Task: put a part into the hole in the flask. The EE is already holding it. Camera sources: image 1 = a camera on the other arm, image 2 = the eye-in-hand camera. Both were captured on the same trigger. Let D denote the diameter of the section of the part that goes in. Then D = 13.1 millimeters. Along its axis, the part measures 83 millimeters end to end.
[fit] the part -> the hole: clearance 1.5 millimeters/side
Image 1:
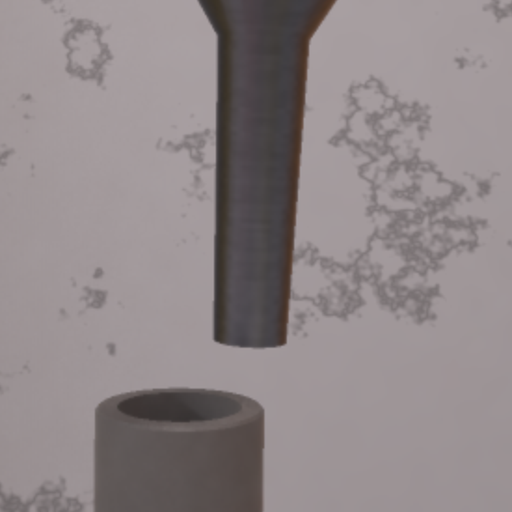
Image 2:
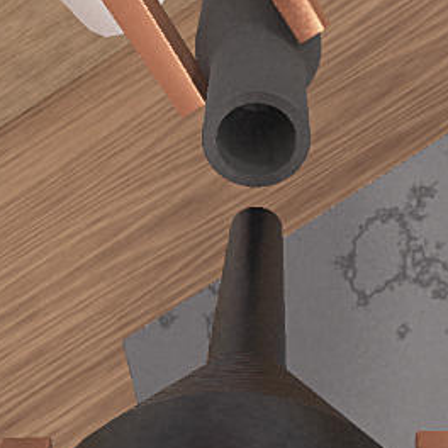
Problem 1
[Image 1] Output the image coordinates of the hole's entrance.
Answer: (179, 406)

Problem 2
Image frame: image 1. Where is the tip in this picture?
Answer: (249, 340)

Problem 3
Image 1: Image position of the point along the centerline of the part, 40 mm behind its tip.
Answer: (262, 58)

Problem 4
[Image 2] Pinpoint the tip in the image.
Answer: (256, 229)

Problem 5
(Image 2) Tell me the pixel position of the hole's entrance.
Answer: (256, 139)

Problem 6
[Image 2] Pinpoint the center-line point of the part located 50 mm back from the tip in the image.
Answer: (242, 418)

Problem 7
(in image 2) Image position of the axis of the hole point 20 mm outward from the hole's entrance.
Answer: (255, 191)

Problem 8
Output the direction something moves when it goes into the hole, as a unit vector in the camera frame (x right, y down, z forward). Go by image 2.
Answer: [-0.02, -0.30, 0.95]

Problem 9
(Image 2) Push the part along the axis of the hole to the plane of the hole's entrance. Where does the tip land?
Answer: (256, 213)

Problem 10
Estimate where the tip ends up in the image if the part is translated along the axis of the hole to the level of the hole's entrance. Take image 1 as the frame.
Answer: (249, 383)

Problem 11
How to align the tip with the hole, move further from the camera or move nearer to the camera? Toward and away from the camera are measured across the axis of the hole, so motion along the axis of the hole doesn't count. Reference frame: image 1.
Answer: Nearer

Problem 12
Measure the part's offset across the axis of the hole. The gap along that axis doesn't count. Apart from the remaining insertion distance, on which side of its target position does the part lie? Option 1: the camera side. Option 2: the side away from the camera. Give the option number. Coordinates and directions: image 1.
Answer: 2

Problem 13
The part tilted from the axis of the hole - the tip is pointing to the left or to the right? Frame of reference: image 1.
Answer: Left

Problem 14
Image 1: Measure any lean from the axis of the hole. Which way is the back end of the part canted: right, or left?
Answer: It's canted right.

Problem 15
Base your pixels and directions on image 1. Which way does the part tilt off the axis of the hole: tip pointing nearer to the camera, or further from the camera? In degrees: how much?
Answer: Further, 1 degree
